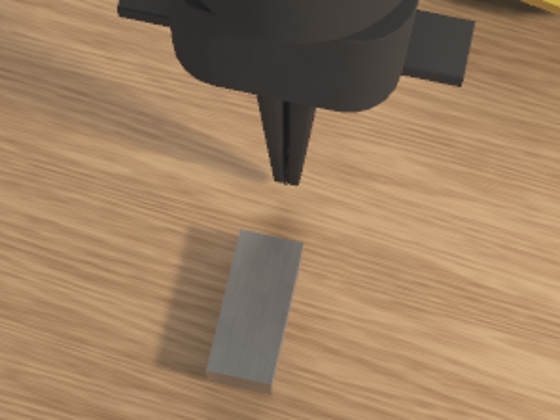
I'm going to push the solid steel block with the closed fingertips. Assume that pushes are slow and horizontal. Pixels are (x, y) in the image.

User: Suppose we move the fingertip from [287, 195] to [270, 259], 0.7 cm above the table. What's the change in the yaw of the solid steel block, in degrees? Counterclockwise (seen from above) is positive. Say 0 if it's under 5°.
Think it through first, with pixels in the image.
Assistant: In the image, it goes mostly down.
The center of mass is at [255, 312].
The push's line passes through the center of mass.
Pushing down, through the center of mass, slides it with almost no turn.
Answer: 0
